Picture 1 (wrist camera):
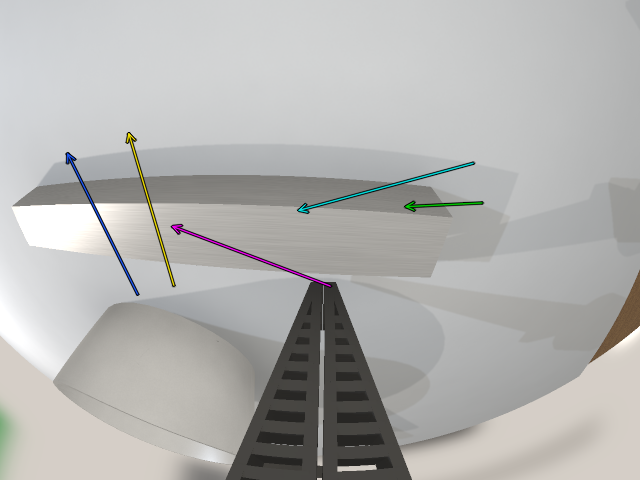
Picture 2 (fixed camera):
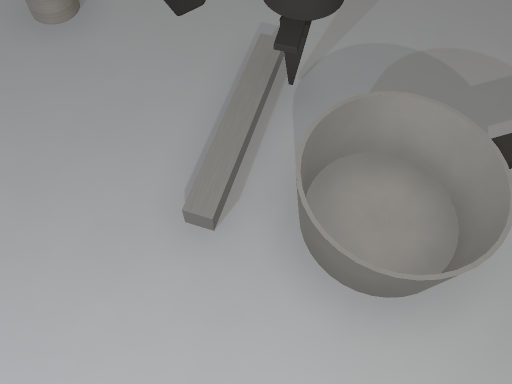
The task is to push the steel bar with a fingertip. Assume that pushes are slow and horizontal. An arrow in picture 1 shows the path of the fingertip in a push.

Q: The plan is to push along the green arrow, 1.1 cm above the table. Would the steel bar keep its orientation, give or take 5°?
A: Yes.
